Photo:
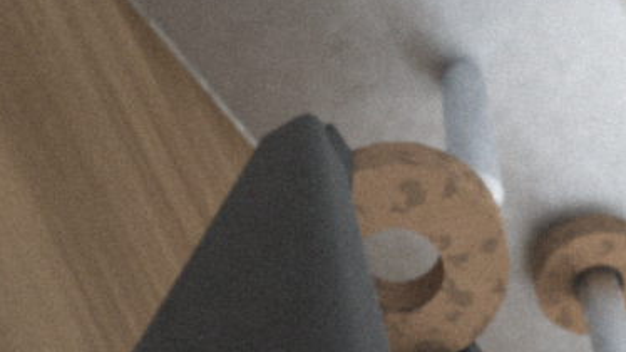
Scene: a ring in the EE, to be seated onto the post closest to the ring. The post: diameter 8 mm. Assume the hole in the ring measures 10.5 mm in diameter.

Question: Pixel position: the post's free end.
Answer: x=476, y=200
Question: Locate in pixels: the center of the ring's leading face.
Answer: x=397, y=241
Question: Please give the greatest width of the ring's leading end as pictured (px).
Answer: 212
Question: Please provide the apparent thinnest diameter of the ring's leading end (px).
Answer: 191
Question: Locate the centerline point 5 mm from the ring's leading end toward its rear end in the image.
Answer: x=396, y=261
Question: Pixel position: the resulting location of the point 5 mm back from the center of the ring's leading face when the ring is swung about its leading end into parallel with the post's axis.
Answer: x=396, y=265
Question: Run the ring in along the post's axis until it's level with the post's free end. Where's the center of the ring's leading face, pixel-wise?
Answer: x=399, y=127
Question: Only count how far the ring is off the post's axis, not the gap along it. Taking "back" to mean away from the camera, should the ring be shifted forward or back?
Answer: back
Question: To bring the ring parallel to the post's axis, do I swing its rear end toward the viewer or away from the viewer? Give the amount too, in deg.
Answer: 6° away
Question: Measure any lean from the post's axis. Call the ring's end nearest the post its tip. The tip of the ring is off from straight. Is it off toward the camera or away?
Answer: away
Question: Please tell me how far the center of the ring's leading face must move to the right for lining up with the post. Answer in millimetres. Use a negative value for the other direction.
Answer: 10.6
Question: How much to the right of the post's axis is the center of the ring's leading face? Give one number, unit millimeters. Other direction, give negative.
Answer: -10.6
